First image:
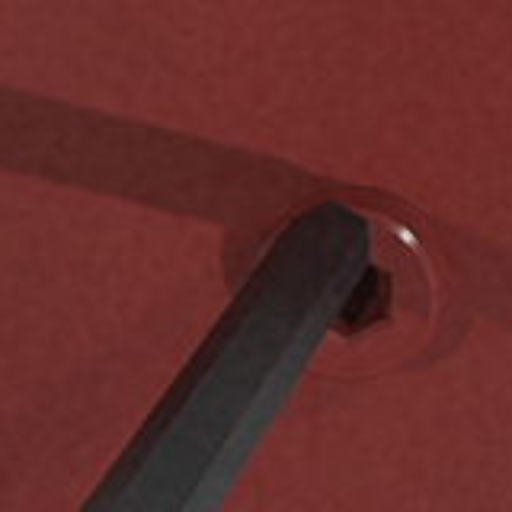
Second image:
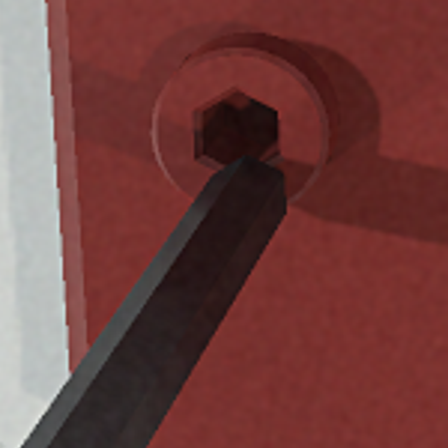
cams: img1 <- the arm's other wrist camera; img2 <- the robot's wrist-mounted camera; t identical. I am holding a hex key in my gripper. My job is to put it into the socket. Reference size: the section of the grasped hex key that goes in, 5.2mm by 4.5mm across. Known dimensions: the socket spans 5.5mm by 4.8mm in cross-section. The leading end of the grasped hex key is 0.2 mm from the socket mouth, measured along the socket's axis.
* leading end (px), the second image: [250, 191]
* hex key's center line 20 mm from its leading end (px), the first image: [239, 376]
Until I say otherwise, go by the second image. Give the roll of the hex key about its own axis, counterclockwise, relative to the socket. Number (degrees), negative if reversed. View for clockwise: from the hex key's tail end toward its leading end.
1
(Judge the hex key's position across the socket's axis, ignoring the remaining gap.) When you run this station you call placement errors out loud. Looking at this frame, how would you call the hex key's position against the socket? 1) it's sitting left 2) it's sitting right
2
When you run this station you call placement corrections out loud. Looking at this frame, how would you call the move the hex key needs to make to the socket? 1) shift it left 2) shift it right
1
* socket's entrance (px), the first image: [343, 297]
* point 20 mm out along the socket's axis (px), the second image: [155, 251]
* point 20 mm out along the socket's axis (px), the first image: [249, 448]
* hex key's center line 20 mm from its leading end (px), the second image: [165, 323]
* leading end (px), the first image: [331, 239]
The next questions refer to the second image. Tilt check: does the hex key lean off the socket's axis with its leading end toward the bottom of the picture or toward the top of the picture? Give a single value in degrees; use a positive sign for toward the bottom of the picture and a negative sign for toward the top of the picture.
-1
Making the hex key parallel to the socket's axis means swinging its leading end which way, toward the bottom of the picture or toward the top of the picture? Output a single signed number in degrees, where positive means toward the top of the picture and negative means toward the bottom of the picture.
-1
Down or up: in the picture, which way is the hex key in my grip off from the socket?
down
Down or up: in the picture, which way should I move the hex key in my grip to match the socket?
up
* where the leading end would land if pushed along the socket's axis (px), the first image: [332, 238]
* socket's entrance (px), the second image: [239, 135]
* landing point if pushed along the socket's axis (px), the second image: [251, 190]
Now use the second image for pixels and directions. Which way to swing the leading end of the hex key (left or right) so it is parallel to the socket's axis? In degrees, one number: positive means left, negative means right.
1
